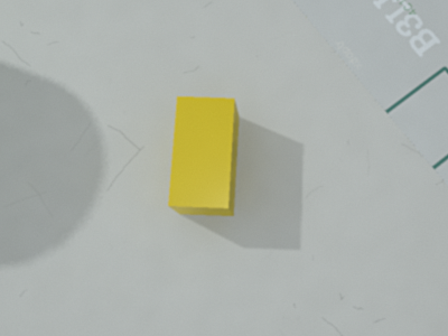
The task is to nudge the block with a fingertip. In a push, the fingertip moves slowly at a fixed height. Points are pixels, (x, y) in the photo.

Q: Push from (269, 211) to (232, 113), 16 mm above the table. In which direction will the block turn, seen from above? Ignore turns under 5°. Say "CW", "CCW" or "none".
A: CCW
